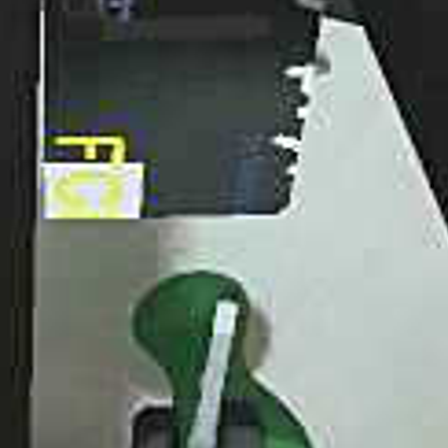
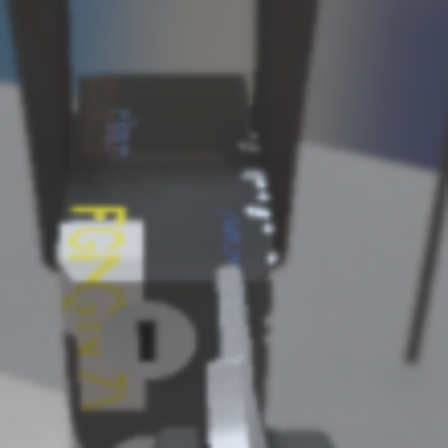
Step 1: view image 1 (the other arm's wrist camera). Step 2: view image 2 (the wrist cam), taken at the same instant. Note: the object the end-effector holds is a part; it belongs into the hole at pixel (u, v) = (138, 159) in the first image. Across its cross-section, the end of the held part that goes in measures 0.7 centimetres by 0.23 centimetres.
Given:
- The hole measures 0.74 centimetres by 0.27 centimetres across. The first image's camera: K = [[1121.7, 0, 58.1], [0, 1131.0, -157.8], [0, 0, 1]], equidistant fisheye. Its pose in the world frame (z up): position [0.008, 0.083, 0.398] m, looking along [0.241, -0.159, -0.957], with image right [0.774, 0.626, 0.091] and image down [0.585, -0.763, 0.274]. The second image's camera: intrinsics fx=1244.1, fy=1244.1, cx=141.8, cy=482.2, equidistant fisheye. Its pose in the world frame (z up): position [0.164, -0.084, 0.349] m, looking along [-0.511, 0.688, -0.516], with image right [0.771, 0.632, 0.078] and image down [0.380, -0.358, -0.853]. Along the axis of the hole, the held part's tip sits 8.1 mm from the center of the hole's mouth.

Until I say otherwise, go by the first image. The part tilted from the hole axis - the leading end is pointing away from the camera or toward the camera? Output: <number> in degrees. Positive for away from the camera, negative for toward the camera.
1.3
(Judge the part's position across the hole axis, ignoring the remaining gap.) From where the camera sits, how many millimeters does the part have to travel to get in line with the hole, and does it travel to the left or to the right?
12.9 mm, to the left
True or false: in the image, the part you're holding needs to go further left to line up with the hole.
True
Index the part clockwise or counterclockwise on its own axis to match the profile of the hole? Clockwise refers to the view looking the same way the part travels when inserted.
Clockwise
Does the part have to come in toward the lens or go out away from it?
out
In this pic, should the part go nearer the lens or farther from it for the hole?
Farther
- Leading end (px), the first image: (229, 295)
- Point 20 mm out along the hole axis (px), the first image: (131, 262)
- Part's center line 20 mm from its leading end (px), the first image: (211, 390)
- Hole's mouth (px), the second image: (147, 341)
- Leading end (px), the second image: (232, 277)
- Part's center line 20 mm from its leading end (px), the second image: (239, 376)
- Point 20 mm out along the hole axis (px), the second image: (147, 439)
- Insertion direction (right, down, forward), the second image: [0.00, -0.69, 0.73]
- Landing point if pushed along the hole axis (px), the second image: (228, 242)
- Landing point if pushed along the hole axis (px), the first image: (236, 252)
